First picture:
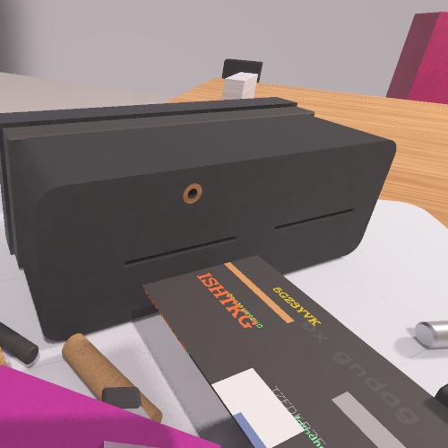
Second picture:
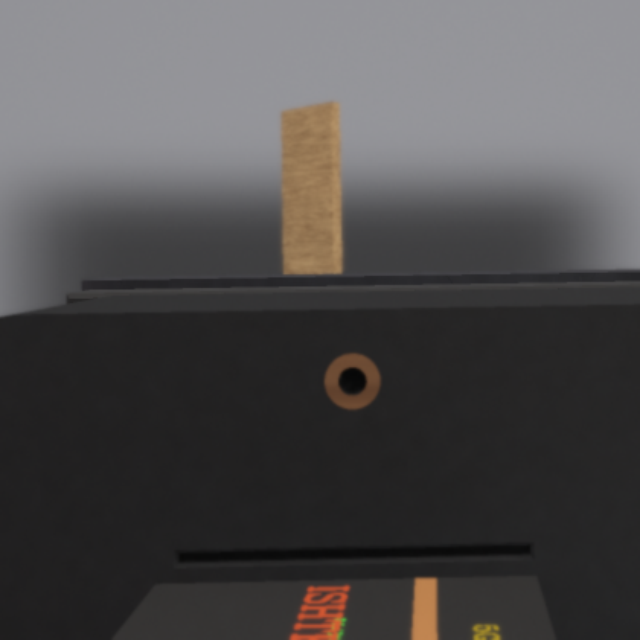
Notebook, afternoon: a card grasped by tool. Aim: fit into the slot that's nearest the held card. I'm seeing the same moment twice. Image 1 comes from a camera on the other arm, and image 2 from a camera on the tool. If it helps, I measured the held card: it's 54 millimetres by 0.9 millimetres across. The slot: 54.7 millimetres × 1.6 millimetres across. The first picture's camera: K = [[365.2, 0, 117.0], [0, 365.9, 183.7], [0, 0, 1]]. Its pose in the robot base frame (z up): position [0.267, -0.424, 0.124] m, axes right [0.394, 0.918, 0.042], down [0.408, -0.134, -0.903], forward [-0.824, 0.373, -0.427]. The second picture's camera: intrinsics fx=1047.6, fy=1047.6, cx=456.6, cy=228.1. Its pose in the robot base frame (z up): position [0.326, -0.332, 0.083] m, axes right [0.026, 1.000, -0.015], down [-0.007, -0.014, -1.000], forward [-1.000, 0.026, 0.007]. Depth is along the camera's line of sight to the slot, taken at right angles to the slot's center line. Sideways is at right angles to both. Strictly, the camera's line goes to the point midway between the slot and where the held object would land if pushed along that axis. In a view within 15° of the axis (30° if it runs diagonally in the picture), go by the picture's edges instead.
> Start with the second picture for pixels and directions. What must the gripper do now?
It's lined up and straight, so guide it straight in.
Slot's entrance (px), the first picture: (184, 250)
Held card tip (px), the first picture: (203, 269)
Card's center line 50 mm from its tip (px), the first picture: (307, 377)
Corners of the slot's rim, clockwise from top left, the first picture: (127, 262), (234, 237), (234, 240), (127, 265)
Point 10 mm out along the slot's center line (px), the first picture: (197, 264)
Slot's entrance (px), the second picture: (354, 555)
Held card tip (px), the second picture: (347, 582)
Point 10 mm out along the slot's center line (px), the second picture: (350, 576)
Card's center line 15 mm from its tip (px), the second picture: (337, 621)
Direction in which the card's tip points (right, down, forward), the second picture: [-0.02, 0.01, 1.00]
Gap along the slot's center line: 14 mm
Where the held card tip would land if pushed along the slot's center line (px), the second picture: (354, 553)
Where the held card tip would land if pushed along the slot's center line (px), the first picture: (184, 250)
